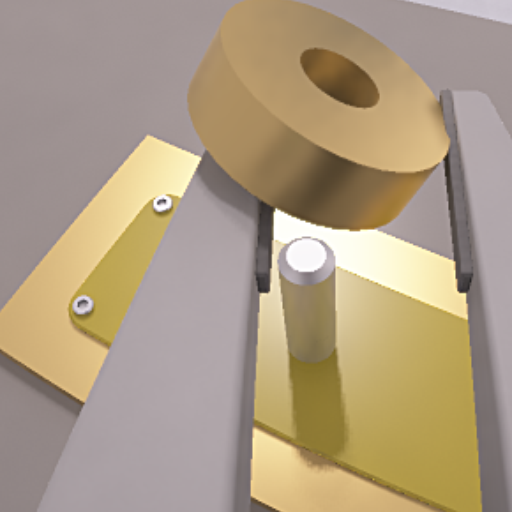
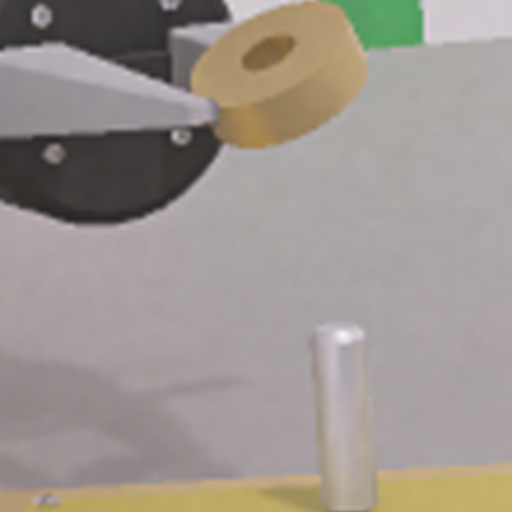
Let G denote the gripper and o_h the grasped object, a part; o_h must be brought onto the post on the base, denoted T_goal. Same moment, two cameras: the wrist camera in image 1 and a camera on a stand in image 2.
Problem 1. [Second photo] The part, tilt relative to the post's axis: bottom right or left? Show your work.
Bottom at [290, 95]
10 mm back along its center line: [271, 59]
If it were straight, that would be at [286, 49]
The difference has a component of 15.8 px left
At about 4.67 px/mm, that's 15.8 / 4.67 = 3.4 mm
Its rear end leans asin(3.4 / 10) = 20° that way, so its bottom points right
So: Right
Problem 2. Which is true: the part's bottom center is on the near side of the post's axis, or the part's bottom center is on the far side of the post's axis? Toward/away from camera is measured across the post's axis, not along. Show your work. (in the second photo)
The second photo: bottom at [290, 95], post at [337, 327]
The first photo: bottom at [301, 137], post at [306, 255]
Let g be the gap along the axis, d the offset away from the second photo's camera, and s the offset to the right in the second photo
s ≈ -6.4 mm
In the second photo it looks 50.5 mm out along the axis: 0.98 g + 0.21 d = 50.5
In the first photo it looks 17.4 mm out along the axis: 0.55 g - 0.71 d + 0.44 s = 17.4
Solving: g = 49.4 mm, d = 9.8 mm
So: Far side
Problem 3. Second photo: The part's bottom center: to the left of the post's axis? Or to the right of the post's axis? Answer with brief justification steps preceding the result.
Bottom at [290, 95], post at [337, 327]
Gap along the axis ≈ 49.6 mm
Pushed straight on, it lands at [307, 319]
Its miss has a component of 29.6 px left
Scale that way ≈ 4.65 px/mm
Offset = 29.6 / 4.65 = 6.4 mm
So: Left
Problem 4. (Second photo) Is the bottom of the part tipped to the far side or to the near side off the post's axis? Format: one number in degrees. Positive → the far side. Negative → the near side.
24
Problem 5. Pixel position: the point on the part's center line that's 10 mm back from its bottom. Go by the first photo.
[334, 87]
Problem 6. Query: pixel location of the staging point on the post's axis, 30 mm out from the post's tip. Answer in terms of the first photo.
[300, 162]
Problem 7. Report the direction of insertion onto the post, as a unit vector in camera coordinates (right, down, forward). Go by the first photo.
[-0.02, 0.68, 0.73]
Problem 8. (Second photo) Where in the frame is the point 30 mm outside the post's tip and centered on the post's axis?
[327, 189]
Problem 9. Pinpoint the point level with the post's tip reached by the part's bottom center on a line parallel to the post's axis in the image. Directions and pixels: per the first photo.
[310, 304]
